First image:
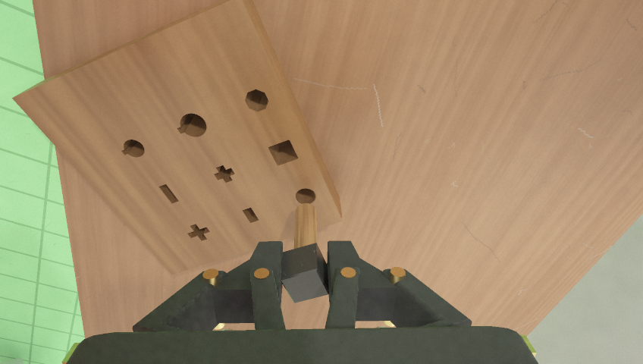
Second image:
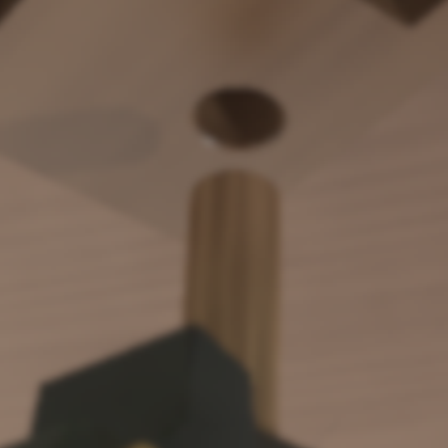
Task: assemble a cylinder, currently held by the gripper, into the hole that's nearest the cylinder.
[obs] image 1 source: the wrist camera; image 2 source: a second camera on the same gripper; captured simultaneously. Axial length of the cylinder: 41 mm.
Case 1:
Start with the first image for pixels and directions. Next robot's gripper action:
It's lined up and straight, so slide it straight in.
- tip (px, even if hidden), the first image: (305, 210)
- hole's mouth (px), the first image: (305, 197)
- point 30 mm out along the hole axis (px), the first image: (305, 244)
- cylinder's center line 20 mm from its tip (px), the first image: (305, 243)
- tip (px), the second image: (235, 196)
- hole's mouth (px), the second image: (238, 119)
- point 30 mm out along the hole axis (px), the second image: (228, 382)
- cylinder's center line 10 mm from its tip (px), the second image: (232, 282)
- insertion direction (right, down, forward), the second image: [0.06, -0.77, 0.63]
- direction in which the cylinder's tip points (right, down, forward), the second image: [0.06, -0.77, 0.64]
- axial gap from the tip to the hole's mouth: 9.7 mm
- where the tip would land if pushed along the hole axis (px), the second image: (238, 120)
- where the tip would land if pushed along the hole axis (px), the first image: (305, 197)
